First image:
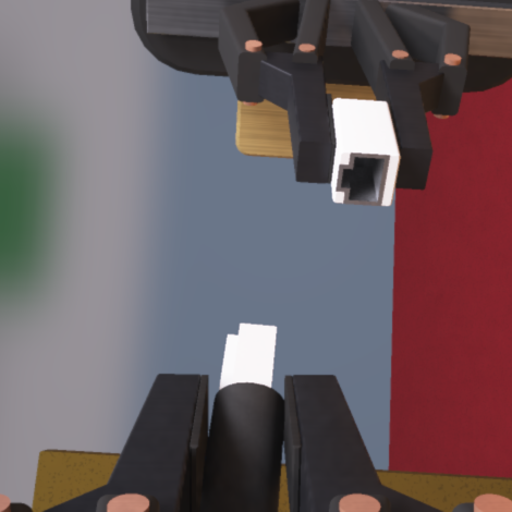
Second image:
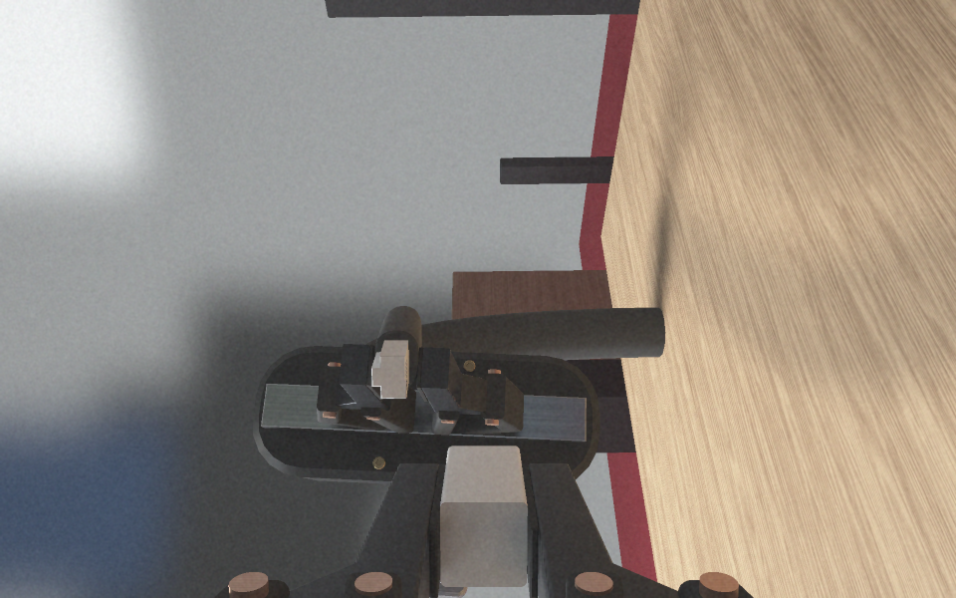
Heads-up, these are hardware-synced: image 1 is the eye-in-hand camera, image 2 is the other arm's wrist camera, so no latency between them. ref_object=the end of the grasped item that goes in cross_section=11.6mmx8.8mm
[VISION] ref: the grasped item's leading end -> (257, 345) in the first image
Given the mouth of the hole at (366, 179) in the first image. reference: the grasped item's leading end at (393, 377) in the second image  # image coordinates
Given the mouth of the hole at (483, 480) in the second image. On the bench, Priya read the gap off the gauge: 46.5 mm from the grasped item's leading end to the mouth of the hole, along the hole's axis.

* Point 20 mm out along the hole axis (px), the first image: (374, 231)
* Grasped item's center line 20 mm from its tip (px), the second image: (397, 355)
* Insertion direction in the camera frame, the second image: [0.00, 0.16, -0.99]
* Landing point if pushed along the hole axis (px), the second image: (363, 438)
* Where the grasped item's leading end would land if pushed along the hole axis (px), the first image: (262, 203)
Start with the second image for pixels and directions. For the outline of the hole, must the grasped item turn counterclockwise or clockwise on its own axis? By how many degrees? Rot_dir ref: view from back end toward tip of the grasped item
0°
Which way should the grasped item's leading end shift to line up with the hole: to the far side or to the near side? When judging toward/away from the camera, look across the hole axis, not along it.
Far side
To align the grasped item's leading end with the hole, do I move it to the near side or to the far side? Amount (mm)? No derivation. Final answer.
Far side, 3 mm
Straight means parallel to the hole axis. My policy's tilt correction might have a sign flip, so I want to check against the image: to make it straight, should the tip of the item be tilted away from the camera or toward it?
The tip should be tilted toward the camera.
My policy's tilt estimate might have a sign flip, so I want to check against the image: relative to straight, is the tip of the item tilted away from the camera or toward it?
The tip is tilted away from the camera.
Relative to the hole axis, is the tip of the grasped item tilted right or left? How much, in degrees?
Right, 4°
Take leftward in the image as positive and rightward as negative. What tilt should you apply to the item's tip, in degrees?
4°
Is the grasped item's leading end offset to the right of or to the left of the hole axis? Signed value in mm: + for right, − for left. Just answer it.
-25
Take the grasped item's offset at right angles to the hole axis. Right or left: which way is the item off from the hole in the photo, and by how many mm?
Left, 25 mm
